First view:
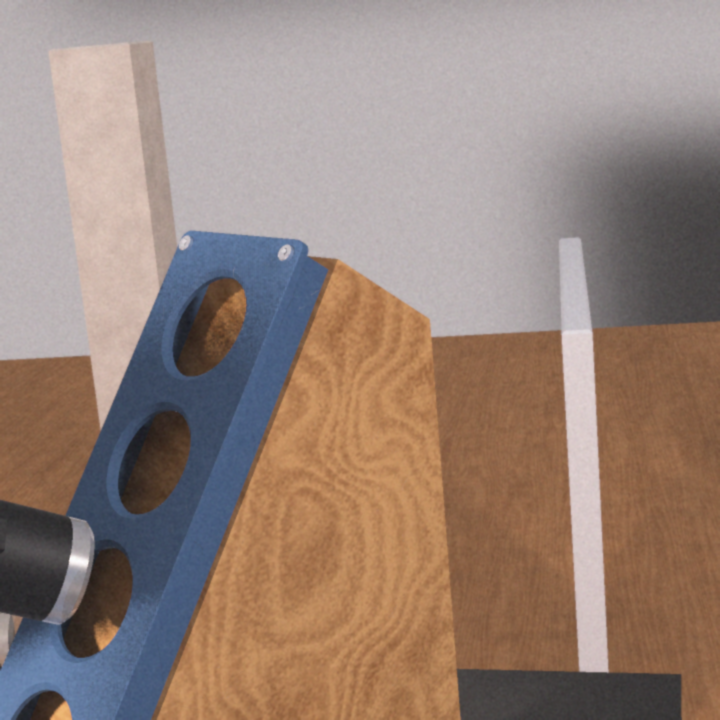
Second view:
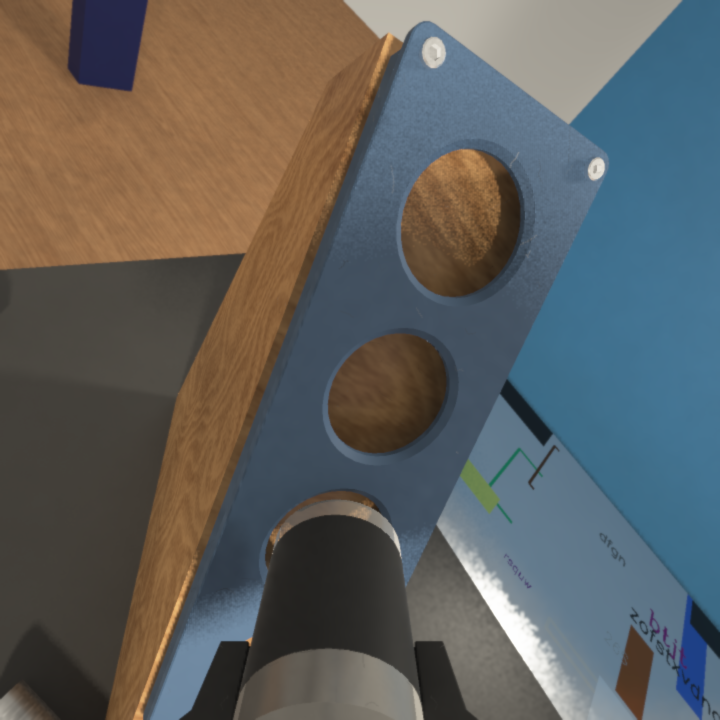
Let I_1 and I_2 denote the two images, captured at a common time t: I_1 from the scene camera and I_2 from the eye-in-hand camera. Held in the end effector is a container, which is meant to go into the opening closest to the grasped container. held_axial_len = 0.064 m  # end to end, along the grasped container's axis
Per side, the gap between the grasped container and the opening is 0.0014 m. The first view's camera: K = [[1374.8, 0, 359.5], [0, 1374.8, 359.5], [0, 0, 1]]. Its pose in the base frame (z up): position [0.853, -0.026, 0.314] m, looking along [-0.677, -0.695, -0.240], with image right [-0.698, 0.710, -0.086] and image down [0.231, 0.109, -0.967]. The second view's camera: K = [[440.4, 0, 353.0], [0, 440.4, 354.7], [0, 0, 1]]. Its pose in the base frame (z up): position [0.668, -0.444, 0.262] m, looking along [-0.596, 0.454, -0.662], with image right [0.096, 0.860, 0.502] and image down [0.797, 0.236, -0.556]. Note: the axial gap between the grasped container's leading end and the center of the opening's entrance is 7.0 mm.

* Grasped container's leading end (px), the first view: (76, 573)
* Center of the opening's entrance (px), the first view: (90, 600)
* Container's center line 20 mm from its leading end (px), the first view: (15, 559)
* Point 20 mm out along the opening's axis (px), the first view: (39, 583)
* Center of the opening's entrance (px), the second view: (329, 548)
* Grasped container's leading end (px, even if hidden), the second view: (337, 546)
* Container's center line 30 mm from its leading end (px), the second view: (332, 655)
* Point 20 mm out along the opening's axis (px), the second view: (352, 605)
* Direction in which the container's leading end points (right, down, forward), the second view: [0.00, -0.32, 0.95]
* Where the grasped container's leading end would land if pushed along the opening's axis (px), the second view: (329, 529)
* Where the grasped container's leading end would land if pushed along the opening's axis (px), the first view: (93, 579)
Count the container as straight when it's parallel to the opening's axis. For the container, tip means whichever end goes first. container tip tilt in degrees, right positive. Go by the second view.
19
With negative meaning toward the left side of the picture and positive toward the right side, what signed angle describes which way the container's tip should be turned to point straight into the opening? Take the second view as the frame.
-19°
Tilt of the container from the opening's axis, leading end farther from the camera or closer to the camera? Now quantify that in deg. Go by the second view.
Farther, 7°
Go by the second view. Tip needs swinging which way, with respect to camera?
Toward the camera.
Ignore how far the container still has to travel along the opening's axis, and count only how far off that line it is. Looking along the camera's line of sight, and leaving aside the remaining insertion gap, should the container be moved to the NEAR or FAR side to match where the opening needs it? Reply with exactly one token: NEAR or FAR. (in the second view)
FAR
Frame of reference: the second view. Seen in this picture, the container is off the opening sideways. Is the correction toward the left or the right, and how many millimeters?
Toward the left, 2.3 mm
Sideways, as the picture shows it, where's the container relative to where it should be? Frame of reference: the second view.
Too far right
